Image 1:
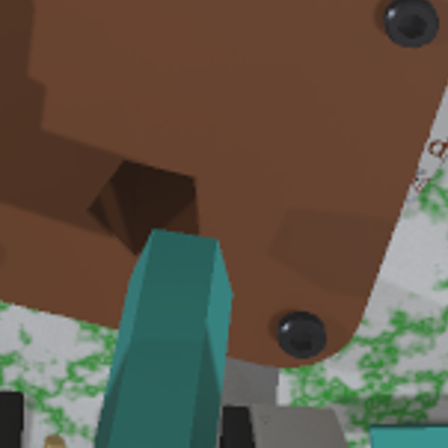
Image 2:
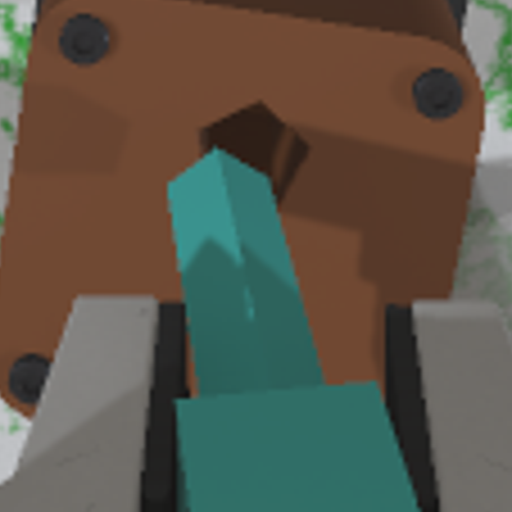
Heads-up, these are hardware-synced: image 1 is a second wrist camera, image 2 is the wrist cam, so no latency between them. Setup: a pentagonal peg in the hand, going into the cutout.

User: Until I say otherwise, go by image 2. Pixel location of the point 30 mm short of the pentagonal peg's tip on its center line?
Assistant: (264, 418)

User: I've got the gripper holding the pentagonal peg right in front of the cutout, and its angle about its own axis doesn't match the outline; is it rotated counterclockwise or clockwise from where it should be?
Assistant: It's rotated 10° counterclockwise from where it should be.

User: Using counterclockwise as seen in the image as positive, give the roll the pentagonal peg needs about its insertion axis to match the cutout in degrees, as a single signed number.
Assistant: -10

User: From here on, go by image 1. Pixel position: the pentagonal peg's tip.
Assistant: (182, 271)

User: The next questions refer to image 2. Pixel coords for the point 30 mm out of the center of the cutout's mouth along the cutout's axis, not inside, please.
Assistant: (261, 339)

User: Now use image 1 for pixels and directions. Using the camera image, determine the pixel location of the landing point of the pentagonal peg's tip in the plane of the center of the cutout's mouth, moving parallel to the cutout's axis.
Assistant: (181, 216)

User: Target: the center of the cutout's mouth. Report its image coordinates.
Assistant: (148, 209)

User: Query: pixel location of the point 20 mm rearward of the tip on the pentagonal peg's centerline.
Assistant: (157, 420)

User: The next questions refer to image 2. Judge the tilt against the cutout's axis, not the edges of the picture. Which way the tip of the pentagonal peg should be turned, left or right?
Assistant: It should be turned to the right.

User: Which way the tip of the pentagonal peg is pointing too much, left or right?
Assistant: It points too much to the left.

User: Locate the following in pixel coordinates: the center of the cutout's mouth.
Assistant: (250, 157)

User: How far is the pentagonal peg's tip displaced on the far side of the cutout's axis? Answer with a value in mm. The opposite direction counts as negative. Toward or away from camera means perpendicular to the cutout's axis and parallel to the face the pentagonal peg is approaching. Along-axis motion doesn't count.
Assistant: -0.5

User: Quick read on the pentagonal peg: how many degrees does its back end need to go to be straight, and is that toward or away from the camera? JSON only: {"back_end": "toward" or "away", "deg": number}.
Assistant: {"back_end": "toward", "deg": 3}

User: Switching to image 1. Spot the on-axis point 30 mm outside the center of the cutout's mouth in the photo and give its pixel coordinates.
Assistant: (141, 441)

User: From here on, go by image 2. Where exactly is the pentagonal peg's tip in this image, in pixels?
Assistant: (217, 196)

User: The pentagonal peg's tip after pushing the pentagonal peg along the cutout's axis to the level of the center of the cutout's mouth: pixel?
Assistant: (217, 153)

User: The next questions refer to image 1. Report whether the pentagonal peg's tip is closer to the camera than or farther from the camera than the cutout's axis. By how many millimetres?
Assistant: Farther, 0.6 mm

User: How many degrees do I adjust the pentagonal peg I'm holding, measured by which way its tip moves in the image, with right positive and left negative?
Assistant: -6°

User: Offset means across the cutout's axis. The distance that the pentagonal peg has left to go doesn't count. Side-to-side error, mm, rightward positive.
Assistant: 3.4 mm

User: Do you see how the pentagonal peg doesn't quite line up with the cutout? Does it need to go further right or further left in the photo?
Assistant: It needs to go further left.
